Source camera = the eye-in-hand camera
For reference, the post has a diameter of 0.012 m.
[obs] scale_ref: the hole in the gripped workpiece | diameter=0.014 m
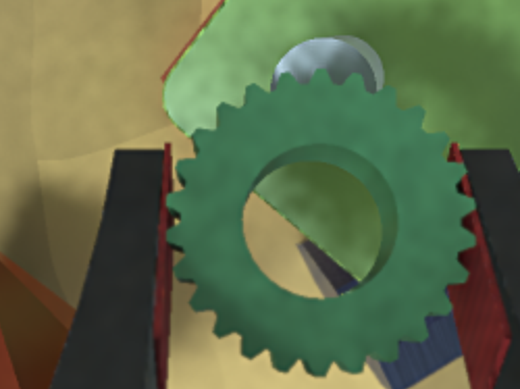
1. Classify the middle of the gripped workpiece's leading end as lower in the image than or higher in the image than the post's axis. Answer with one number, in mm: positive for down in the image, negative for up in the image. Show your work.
Leading end at (311, 230), post at (323, 92)
Gap along the axis ≈ 15.9 mm
Pushed straight on, it lands at (324, 201)
Its miss has a component of 108.9 px down in the image
Scale that way ≈ 8.73 px/mm
Offset = 108.9 / 8.73 = 12.5 mm
Answer: +12.5

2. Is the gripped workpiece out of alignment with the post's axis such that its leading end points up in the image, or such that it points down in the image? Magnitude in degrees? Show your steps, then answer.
Leading end at (311, 230)
10 mm back along its center line: (322, 218)
If it were straight, that would be at (299, 254)
The difference has a component of 35.1 px up in the image
At about 11.04 px/mm, that's 35.1 / 11.04 = 3.2 mm
Its rear end leans asin(3.2 / 10) = 19° that way, so its leading end points down in the image
Answer: 19° down

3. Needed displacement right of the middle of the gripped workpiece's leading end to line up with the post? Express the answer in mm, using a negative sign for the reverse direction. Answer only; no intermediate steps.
-0.5

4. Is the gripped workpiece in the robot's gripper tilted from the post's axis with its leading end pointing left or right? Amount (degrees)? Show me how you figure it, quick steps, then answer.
Leading end at (311, 230)
10 mm back along its center line: (322, 218)
If it were straight, that would be at (299, 254)
The difference has a component of 20.8 px right
At about 11.32 px/mm, that's 20.8 / 11.32 = 1.8 mm
Its rear end leans asin(1.8 / 10) = 10° that way, so its leading end points left
Answer: 10° left
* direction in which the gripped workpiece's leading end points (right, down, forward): [0.00, 0.13, 0.99]
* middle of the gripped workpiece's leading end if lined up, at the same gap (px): (308, 103)
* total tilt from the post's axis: 22°
